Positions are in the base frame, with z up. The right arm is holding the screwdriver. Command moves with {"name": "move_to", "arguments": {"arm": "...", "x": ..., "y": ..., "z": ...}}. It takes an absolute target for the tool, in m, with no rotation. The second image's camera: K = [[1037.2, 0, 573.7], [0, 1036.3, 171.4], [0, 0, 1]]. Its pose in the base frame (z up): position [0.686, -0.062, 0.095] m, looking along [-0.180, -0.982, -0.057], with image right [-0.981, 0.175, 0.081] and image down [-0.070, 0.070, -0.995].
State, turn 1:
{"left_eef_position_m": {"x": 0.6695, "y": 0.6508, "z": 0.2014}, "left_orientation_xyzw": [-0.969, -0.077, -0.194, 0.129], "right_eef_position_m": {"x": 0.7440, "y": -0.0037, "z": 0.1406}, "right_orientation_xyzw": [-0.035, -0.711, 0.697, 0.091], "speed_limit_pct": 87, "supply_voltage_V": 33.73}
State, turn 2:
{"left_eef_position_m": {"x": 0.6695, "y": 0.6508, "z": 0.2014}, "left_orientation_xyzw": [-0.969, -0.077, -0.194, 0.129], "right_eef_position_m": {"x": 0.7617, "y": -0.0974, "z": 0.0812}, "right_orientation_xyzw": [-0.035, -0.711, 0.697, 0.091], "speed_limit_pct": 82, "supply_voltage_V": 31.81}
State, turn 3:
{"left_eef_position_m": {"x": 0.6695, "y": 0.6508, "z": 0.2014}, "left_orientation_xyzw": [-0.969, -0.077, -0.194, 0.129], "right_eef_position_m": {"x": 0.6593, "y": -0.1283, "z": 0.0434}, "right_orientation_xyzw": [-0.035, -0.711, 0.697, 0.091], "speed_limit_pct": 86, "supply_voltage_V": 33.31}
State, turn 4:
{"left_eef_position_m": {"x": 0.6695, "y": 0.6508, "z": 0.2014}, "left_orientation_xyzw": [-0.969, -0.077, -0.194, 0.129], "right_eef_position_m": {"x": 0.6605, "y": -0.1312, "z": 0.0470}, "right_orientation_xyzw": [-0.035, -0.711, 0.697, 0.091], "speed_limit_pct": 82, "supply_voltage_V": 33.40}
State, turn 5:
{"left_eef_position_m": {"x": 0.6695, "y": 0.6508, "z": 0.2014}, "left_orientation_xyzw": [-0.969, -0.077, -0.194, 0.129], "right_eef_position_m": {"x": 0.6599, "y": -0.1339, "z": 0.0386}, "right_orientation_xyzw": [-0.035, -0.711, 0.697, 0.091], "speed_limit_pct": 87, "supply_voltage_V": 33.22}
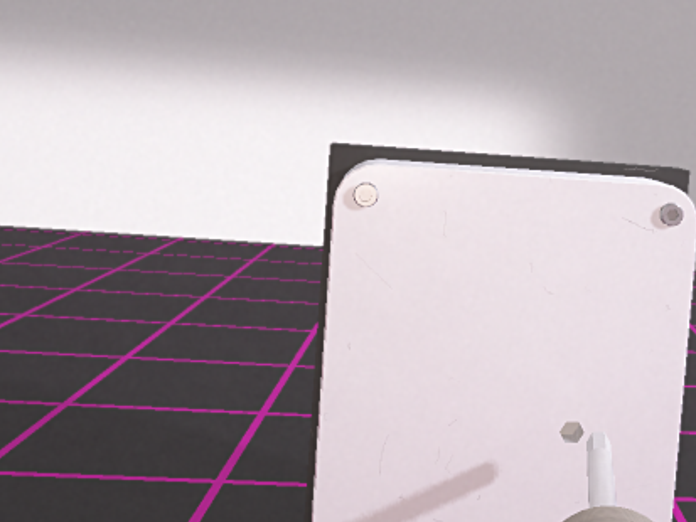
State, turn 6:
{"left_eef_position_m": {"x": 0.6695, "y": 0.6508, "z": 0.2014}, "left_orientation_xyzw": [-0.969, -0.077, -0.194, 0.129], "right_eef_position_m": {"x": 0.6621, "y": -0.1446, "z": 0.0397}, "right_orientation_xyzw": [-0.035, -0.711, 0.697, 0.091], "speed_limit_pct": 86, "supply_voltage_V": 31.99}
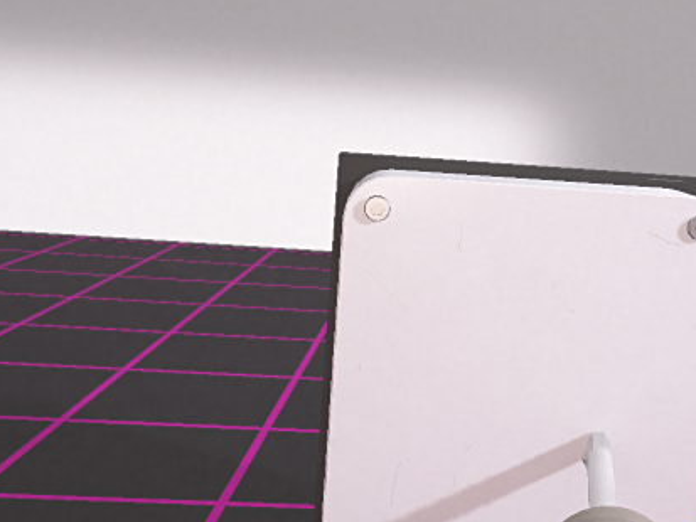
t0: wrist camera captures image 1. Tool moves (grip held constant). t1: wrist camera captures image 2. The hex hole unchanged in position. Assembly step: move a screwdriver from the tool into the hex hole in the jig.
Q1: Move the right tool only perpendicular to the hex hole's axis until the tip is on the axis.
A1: {"name": "move_to", "arguments": {"arm": "right", "x": 0.6625, "y": -0.1446, "z": 0.0366}}

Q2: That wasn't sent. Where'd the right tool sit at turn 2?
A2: {"x": 0.7617, "y": -0.0974, "z": 0.0812}

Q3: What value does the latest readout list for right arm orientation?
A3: [-0.035, -0.711, 0.697, 0.091]

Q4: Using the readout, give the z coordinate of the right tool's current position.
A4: 0.0397 m
